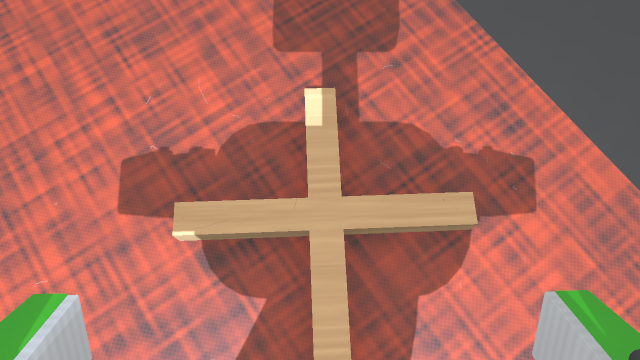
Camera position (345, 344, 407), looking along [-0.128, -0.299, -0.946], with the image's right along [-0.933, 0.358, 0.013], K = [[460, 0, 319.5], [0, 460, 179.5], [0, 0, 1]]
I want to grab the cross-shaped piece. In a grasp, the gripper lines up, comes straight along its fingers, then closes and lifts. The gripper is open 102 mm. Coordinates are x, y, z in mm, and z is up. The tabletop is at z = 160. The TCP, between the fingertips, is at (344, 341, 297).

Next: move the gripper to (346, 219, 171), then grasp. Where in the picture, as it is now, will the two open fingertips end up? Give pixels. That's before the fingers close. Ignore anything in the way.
(141, 121) and (323, 121)

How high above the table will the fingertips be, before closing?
11 mm

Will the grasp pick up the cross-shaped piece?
No.

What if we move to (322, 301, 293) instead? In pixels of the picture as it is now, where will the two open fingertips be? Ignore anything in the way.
(146, 149) and (528, 148)

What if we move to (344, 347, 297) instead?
(92, 355) and (551, 351)

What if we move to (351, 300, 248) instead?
(108, 223) and (398, 221)

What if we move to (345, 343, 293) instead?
(90, 338) and (526, 334)

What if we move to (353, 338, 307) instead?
(12, 329) and (511, 326)

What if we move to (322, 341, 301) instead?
(176, 291) and (629, 288)
